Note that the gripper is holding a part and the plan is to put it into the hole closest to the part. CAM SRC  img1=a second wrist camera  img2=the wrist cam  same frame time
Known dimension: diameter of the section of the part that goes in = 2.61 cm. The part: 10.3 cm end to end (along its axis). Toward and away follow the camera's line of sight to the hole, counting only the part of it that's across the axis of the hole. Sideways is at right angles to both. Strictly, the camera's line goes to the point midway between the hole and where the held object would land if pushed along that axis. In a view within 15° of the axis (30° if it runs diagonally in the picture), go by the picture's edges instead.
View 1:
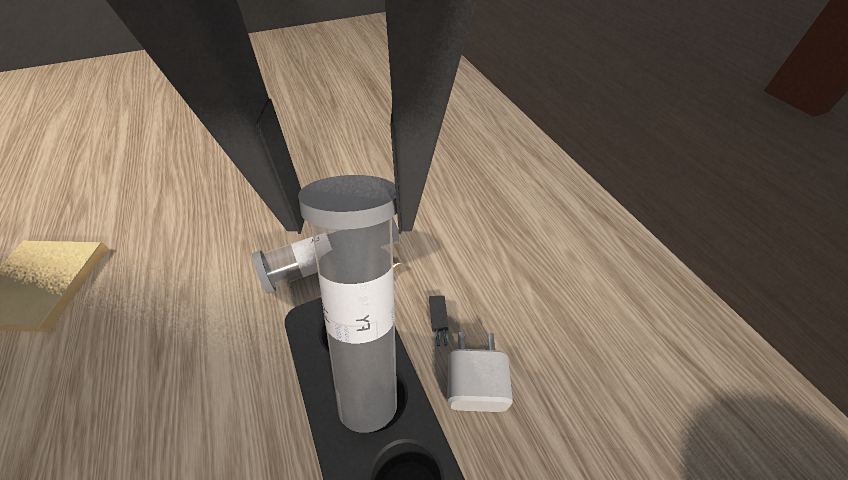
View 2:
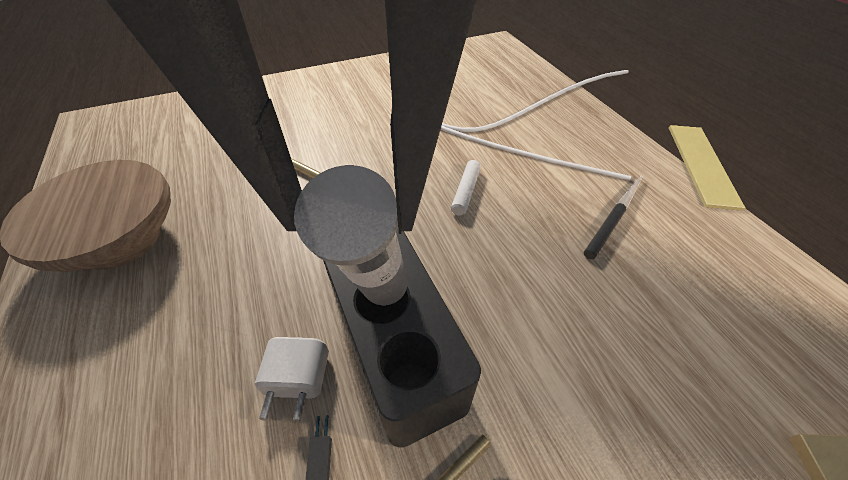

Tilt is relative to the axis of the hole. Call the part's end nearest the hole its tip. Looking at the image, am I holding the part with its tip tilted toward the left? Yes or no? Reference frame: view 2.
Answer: No

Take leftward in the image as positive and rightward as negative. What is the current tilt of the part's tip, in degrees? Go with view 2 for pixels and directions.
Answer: -5.0°

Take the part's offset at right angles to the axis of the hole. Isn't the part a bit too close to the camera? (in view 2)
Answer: No

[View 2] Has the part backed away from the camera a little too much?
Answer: Yes

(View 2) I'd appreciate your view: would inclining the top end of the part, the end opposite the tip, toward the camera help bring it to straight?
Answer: No

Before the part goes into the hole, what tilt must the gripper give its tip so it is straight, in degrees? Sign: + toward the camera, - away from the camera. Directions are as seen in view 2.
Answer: +20.8°
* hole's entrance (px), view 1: (373, 395)
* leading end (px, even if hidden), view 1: (367, 407)
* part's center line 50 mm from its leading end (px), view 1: (360, 321)
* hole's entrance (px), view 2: (381, 298)
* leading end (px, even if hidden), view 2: (384, 282)
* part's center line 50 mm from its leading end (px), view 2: (371, 258)
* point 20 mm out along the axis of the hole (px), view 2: (378, 278)
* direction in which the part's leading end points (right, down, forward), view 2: [0.02, 0.32, 0.95]
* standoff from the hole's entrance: 5.6 mm
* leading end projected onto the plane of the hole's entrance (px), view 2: (385, 287)
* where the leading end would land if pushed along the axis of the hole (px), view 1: (369, 410)

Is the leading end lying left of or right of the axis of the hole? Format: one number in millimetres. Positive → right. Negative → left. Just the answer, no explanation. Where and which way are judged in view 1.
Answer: -4.2

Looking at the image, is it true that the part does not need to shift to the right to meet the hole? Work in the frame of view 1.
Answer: No
